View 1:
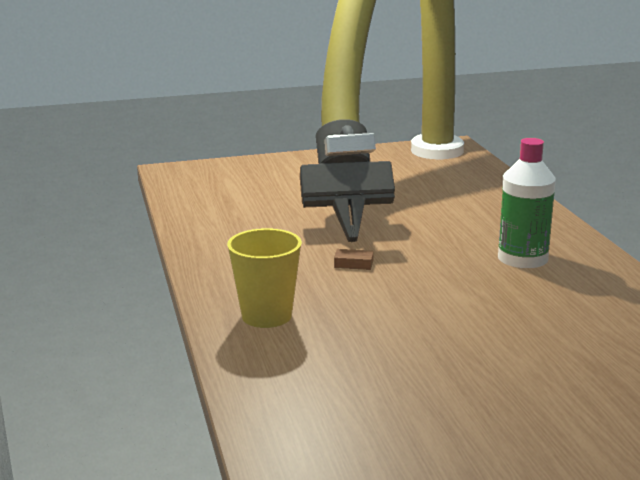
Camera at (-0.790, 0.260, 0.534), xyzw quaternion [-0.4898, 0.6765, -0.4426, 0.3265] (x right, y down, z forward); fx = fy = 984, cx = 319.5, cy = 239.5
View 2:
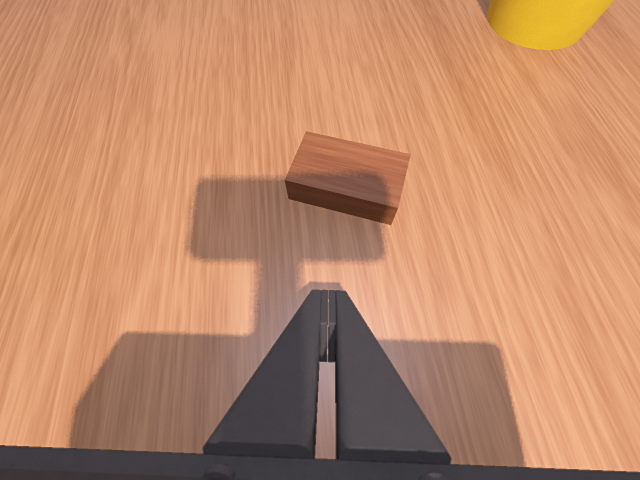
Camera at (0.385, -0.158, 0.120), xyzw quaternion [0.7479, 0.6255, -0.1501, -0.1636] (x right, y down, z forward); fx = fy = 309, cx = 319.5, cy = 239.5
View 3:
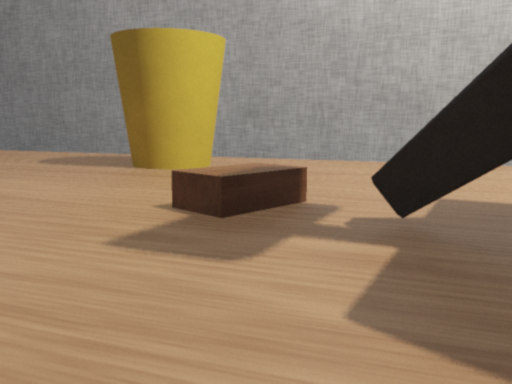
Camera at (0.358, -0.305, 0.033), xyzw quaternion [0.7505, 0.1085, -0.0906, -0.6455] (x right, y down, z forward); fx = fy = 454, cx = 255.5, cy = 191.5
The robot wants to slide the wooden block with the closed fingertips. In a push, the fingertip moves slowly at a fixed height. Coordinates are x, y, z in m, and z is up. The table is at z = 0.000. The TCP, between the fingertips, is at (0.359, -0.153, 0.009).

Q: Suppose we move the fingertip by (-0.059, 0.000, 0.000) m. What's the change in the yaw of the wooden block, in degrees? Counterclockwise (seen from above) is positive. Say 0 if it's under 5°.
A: -25

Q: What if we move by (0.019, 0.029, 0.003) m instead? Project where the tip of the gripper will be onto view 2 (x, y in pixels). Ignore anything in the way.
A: (423, 345)

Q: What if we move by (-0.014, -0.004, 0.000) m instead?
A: (309, 272)

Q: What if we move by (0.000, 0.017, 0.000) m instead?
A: (373, 299)
